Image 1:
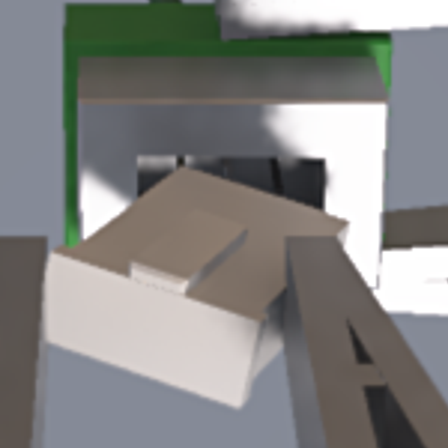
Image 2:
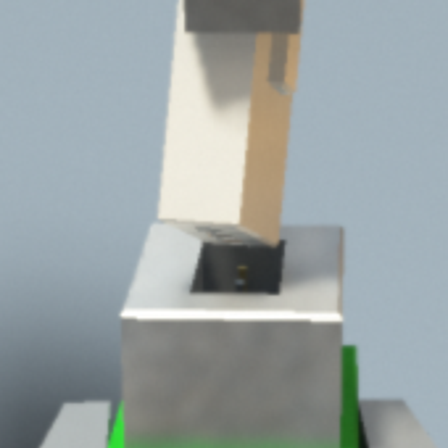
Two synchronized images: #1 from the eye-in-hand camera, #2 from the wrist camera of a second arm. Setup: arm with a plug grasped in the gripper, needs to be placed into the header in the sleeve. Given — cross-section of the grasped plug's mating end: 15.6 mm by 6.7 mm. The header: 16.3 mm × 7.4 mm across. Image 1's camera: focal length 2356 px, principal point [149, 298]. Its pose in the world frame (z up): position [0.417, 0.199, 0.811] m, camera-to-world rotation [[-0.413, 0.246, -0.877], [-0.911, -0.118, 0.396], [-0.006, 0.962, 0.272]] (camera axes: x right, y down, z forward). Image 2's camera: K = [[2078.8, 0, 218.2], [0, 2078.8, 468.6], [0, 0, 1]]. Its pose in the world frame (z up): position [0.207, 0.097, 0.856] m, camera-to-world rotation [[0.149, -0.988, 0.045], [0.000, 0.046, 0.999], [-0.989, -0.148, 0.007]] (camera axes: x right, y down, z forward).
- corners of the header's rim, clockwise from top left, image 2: [203, 238], [285, 239], [279, 294], [189, 293]
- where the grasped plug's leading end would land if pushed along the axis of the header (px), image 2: [220, 272]
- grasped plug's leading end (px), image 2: [220, 235]
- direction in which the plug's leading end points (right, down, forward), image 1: [0.35, -0.30, 0.88]

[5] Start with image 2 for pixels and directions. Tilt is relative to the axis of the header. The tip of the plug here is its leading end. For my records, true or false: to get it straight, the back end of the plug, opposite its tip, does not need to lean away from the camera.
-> True

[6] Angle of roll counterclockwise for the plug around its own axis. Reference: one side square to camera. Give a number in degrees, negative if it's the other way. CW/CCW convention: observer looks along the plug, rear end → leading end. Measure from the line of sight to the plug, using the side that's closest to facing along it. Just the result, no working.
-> -14

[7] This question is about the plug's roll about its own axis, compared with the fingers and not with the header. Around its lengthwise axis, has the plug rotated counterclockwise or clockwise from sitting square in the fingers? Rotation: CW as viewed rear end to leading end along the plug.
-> clockwise
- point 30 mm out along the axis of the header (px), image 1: [250, 342]
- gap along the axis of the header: 3.2 mm
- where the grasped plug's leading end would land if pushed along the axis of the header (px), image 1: [256, 213]
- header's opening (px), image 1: [231, 197]

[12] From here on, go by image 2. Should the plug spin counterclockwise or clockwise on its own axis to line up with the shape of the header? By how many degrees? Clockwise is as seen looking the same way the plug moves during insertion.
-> counterclockwise, 11°
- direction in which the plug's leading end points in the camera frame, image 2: [-0.09, 1.00, 0.02]
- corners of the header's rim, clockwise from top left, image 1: [137, 157], [327, 157], [324, 237], [137, 237]

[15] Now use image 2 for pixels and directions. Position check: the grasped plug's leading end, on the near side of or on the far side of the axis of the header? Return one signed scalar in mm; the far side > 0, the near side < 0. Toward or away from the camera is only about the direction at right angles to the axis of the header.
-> -2.1

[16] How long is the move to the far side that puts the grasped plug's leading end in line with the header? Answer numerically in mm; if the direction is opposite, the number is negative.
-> 2.1
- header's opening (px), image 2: [239, 265]

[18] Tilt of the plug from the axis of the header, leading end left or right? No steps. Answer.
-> left

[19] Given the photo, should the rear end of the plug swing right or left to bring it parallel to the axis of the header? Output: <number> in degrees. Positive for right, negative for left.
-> -6

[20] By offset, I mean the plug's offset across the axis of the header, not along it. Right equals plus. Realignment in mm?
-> 1.6 mm

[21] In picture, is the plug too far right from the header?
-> No
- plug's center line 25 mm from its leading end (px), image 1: [156, 319]
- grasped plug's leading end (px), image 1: [258, 227]

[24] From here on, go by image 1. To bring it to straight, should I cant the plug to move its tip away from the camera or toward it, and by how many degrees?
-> Tip toward the camera, 8°

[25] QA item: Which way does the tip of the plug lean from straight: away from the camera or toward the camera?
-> The tip leans 8° away from the camera.
